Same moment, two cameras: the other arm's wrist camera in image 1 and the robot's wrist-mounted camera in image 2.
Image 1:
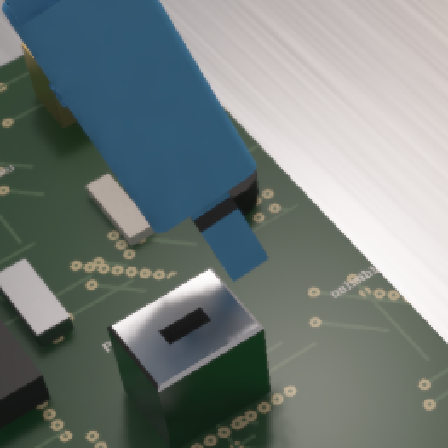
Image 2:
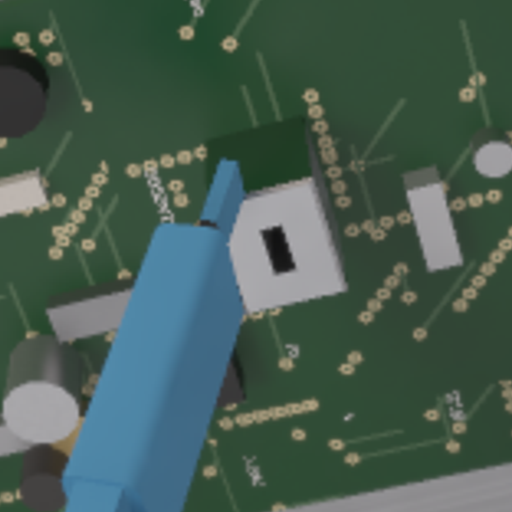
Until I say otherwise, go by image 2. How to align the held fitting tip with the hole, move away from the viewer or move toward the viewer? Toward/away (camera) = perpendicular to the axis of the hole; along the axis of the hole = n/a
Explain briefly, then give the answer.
Image 2: tip at x=233, y=176, hole at x=278, y=250
Image 1: tip at x=249, y=267, hole at x=185, y=325
Let g be the gap along the axis, d the offset away from image 2's camera, and s the offset to the right in image 2
s ≈ -3.5 mm
In image 2 it looks -6.9 mm out along the axis: 0.54 g + 0.84 d + 0.02 s = -6.9
In image 1 it looks 4.8 mm out along the axis: 0.59 g - 0.18 d - 0.79 s = 4.8
Solving: g = 0.8 mm, d = -8.7 mm
Answer: Away
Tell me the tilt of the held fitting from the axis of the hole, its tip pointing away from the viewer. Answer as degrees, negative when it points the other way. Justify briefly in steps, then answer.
Tip at x=233, y=176
30 mm back along its center line: x=138, y=453
If it were straight, that would be at x=246, y=380
The difference has a component of 87.1 px away from the viewer
At about 10.57 px/mm, that's 87.1 / 10.57 = 8.2 mm
Its back end leans asin(8.2 / 30) = 16° that way, so its tip points toward the viewer
Answer: -16
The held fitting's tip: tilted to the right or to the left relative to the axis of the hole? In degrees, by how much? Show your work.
Tip at x=233, y=176
30 mm back along its center line: x=138, y=453
If it were straight, that would be at x=246, y=380
The difference has a component of 118.2 px to the left
At about 13.25 px/mm, that's 118.2 / 13.25 = 8.9 mm
Its back end leans asin(8.9 / 30) = 17° that way, so its tip points to the right
Answer: 17° right
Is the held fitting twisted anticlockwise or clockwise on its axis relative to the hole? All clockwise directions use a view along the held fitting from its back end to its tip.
Clockwise
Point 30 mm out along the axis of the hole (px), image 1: x=144, y=119
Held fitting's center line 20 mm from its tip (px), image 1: x=156, y=122
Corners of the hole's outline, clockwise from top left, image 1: x=158, y=331, x=200, y=306, x=211, y=320, x=169, y=345
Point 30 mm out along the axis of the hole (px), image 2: x=300, y=462
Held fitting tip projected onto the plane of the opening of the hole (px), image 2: x=232, y=171
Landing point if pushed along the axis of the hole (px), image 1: x=249, y=272
